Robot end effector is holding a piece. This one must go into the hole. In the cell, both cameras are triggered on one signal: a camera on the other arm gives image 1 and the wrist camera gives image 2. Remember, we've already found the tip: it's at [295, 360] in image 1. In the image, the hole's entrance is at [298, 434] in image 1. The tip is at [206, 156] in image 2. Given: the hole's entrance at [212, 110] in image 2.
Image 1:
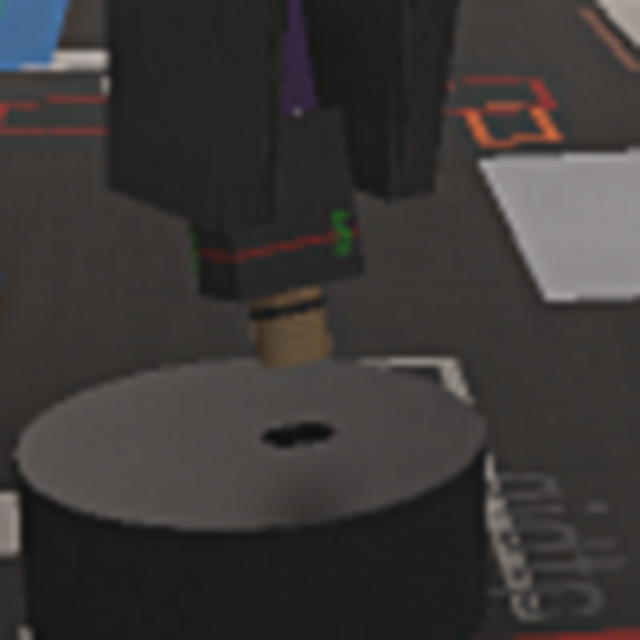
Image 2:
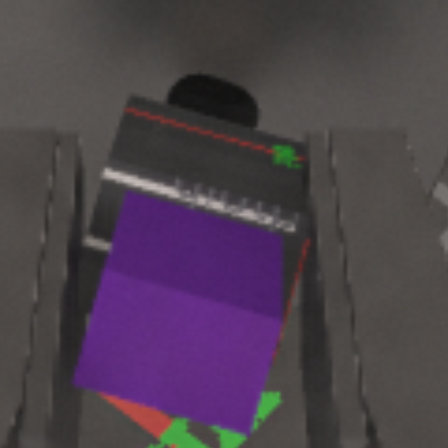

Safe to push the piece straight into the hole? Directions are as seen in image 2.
Not yet. Tilt the piece's back end 11.7° away from the camera, pivoting on its tip. Roll it 3.9° clockwise, as seen from its back end. Then push it straight in.
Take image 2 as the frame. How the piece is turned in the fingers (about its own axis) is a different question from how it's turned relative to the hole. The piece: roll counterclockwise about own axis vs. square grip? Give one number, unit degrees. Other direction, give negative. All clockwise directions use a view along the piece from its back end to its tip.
-15.5
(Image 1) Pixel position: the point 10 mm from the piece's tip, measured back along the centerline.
[280, 272]
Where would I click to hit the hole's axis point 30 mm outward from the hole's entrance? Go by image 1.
[287, 176]
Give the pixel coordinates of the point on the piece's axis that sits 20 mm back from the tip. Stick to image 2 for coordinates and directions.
[195, 230]
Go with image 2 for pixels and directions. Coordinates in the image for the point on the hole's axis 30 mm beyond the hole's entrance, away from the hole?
[187, 290]
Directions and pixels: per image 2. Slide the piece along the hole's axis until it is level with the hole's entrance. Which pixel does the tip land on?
[212, 110]
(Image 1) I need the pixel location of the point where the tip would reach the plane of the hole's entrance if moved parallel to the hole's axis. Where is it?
[298, 434]
